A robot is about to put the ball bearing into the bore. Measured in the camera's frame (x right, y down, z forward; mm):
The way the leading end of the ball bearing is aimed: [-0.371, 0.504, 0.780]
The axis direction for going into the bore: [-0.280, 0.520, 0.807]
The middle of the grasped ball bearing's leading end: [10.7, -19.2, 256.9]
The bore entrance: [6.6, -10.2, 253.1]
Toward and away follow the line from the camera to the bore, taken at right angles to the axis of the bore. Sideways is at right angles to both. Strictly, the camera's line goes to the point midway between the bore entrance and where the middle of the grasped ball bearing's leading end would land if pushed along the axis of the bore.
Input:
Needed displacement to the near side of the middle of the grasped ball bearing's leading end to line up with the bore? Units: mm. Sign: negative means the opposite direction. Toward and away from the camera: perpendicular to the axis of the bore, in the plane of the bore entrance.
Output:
10.2

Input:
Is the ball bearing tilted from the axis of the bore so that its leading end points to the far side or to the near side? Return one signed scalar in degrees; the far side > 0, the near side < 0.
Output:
-2.3

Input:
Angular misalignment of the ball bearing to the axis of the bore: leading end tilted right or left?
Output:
Left
